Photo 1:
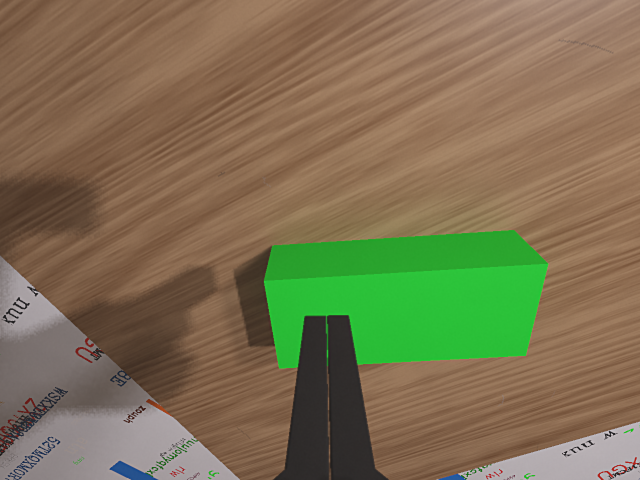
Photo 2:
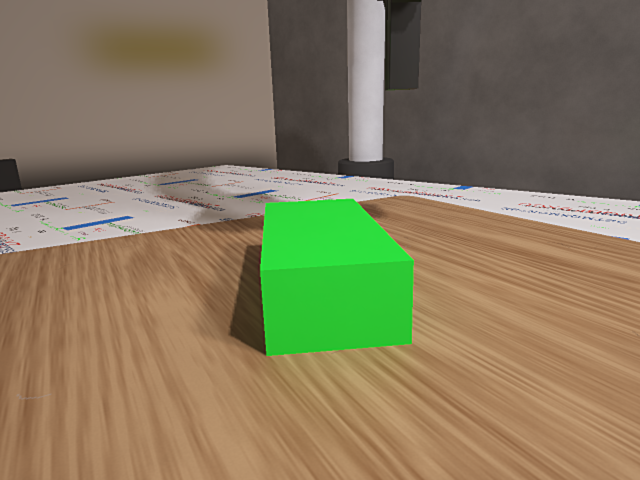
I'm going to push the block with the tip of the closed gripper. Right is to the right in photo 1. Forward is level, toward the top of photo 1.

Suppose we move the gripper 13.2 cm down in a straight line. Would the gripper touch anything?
Yes.
